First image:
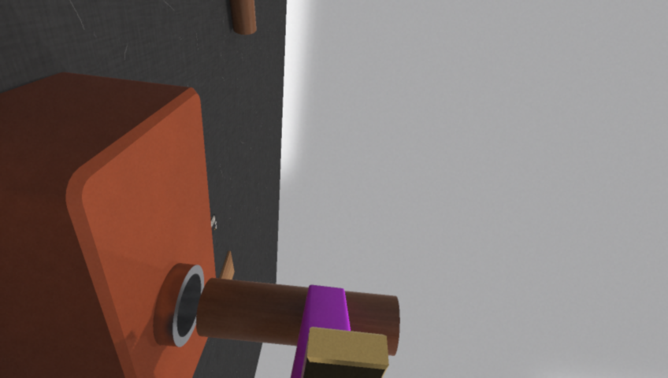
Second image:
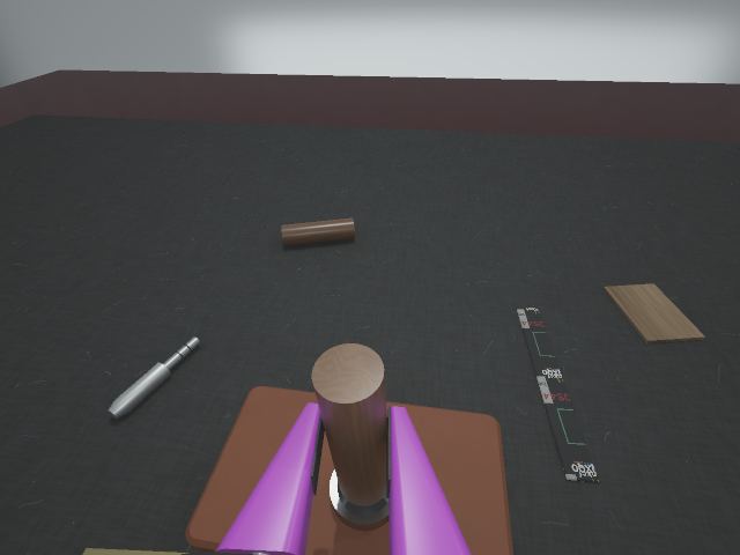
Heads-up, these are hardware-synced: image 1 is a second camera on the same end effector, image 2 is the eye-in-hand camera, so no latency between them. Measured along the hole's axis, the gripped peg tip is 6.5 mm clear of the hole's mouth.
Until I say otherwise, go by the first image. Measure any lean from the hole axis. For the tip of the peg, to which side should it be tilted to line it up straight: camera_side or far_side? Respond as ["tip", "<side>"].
["tip", "camera_side"]
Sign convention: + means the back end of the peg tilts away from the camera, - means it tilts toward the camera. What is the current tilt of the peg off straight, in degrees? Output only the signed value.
-3
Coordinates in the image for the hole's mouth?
[190, 304]
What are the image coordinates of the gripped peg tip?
[207, 306]
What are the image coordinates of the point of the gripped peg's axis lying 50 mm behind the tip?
[340, 319]
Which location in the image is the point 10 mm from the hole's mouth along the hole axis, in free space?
[216, 307]
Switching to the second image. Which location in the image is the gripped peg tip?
[364, 478]
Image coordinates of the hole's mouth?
[364, 485]
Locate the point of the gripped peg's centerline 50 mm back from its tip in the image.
[353, 409]
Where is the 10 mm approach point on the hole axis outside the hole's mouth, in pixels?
[364, 473]
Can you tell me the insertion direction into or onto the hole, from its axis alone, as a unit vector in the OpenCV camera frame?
[0.02, 0.77, 0.63]
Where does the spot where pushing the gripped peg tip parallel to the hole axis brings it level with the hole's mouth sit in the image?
[364, 485]
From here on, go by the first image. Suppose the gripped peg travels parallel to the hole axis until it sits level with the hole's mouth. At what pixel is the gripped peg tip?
[190, 304]
